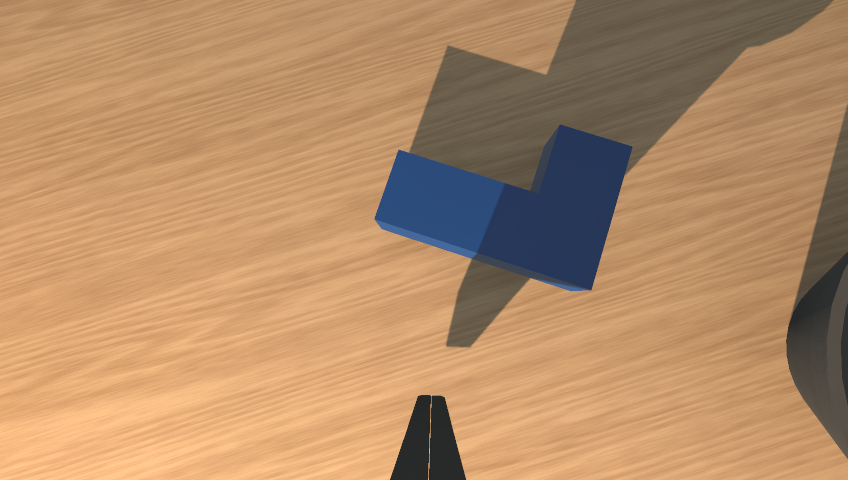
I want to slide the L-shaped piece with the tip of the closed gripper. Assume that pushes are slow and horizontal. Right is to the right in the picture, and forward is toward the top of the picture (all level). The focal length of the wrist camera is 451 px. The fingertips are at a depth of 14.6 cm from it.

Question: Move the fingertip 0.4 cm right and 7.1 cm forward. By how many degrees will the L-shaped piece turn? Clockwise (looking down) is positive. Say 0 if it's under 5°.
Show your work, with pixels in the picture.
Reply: The push goes from (431, 405) to (441, 189).
In the picture, it goes mostly up.
The center of mass is at (510, 212).
The push's line passes left of the center of mass.
Pushing up, left of the center of mass, turns it clockwise.
Answer: 27

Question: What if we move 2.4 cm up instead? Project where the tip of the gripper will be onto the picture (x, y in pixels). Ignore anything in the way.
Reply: (430, 426)

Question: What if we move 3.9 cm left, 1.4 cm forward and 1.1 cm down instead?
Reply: (322, 356)
